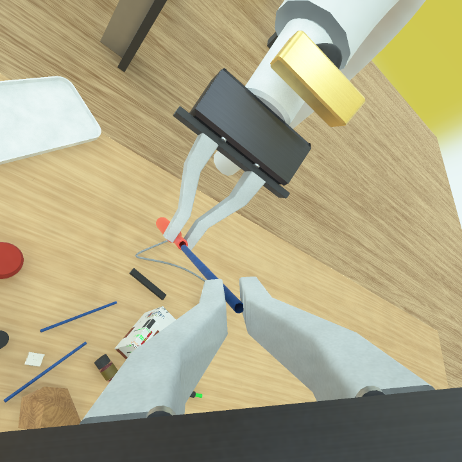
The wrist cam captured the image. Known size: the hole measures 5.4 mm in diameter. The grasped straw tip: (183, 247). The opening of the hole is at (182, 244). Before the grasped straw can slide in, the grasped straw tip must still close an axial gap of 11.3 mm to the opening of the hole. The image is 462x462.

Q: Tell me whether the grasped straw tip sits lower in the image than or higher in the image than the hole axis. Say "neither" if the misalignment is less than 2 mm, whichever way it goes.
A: neither
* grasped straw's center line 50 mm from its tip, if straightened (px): (199, 264)
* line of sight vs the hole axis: 15°
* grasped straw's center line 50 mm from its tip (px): (199, 264)

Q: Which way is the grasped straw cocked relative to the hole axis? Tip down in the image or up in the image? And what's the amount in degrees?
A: 0°
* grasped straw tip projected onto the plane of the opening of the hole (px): (181, 244)
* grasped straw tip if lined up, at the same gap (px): (185, 247)
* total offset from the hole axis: 1.2 mm
